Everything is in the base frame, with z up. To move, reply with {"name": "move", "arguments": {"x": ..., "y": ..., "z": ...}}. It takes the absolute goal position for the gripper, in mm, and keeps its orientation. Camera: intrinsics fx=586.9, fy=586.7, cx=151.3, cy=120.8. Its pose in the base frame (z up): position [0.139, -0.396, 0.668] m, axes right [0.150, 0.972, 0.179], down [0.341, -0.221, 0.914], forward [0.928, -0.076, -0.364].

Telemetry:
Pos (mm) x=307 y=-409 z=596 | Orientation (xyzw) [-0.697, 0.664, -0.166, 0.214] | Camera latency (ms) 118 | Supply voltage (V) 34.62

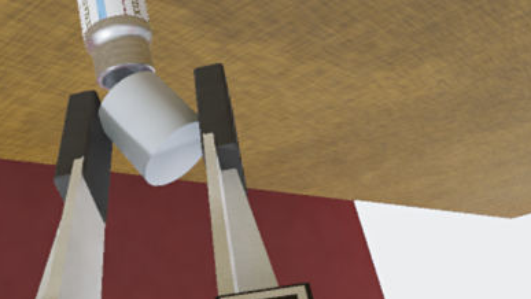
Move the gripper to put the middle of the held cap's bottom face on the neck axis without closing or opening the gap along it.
{"name": "move", "arguments": {"x": 305, "y": -409, "z": 596}}
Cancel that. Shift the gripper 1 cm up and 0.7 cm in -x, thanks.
{"name": "move", "arguments": {"x": 300, "y": -409, "z": 606}}
